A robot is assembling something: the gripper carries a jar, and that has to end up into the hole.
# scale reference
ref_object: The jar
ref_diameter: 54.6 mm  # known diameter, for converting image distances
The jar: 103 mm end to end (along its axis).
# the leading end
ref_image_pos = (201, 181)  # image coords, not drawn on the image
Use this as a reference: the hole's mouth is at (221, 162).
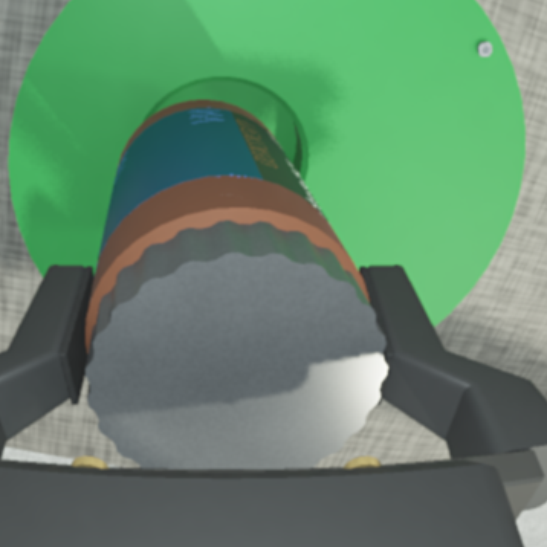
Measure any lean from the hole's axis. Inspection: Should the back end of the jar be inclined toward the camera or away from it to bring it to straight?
The back end should be inclined 4° away from the camera.
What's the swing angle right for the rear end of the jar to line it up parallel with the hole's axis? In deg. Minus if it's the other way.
-3
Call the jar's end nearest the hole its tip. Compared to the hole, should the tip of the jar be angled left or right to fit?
Right.
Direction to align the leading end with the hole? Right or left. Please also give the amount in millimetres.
Right, 6.9 mm
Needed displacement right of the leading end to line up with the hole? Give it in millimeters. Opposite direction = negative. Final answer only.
+6.9
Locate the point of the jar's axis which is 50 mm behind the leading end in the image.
(214, 249)
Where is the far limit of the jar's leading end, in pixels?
(206, 251)
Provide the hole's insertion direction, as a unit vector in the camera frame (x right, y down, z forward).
[-0.04, -0.49, 0.87]
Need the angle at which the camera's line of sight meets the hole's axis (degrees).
22 deg
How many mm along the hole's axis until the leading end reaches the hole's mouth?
13.6 mm
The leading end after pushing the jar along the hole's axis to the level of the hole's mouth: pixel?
(201, 164)
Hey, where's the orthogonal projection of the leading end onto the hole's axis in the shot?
(222, 178)
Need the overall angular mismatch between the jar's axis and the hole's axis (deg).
5 deg
